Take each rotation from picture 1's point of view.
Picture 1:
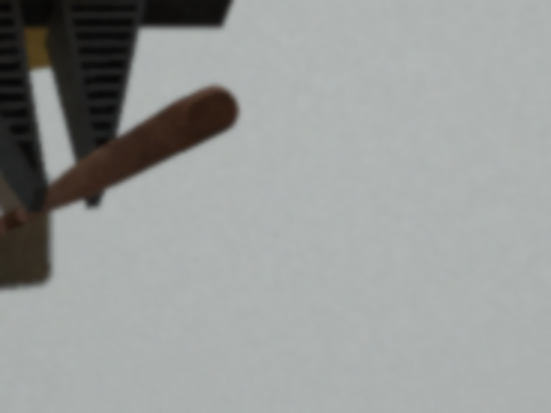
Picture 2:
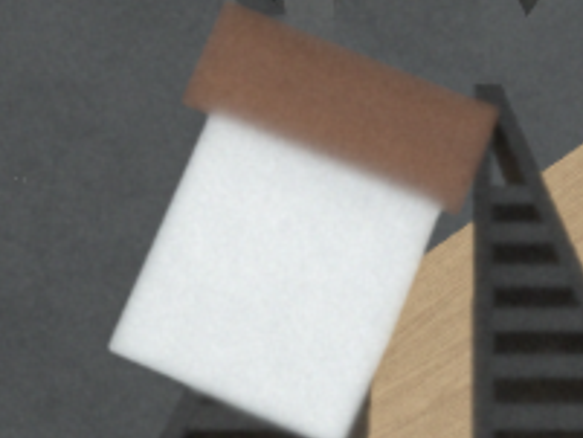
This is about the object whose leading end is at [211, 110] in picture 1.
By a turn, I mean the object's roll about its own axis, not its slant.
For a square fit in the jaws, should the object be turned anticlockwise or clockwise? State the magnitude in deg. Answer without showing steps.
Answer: 21° clockwise
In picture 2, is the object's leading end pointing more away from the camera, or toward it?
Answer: away
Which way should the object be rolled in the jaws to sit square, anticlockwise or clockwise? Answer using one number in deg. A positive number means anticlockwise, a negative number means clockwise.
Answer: -21
